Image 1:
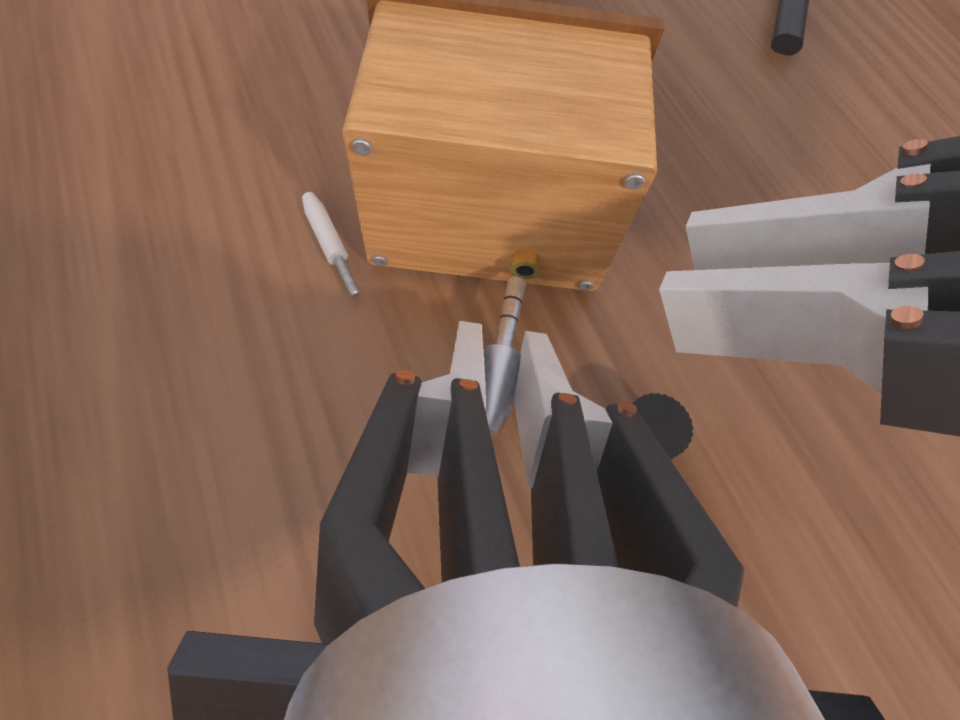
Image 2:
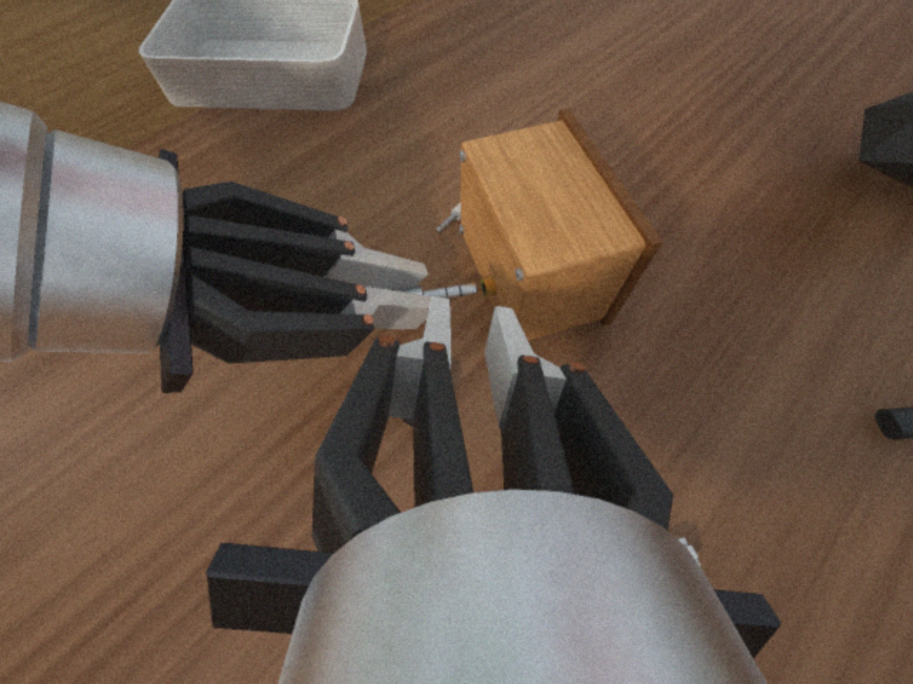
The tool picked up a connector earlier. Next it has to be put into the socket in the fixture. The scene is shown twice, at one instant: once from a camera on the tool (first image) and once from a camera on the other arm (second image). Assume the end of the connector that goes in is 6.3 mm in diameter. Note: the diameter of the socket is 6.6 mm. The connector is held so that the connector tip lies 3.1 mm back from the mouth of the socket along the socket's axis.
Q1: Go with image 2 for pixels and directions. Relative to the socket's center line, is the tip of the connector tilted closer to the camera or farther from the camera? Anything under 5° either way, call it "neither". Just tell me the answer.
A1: neither
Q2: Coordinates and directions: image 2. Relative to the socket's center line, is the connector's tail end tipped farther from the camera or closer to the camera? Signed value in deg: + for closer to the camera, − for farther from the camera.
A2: -3
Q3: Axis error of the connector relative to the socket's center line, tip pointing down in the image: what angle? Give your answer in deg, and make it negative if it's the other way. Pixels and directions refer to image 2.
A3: 6
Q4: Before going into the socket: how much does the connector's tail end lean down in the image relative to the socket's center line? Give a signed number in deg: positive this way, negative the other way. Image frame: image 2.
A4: -6
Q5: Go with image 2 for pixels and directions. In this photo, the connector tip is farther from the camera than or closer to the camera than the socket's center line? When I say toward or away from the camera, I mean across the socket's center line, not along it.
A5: farther
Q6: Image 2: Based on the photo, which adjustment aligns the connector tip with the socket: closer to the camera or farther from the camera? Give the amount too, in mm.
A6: 2.5 mm closer
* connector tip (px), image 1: [517, 279]
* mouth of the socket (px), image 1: [524, 270]
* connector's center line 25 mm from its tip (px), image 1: [504, 341]
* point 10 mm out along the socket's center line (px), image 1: [523, 295]
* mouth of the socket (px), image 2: [483, 288]
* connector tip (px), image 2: [476, 288]
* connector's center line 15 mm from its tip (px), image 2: [449, 292]
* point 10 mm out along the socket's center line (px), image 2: [466, 293]
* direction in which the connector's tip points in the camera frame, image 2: [0.98, -0.17, 0.10]
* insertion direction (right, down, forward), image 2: [0.95, -0.27, 0.14]
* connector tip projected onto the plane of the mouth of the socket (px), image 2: [482, 286]
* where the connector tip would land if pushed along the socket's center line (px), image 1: [517, 272]
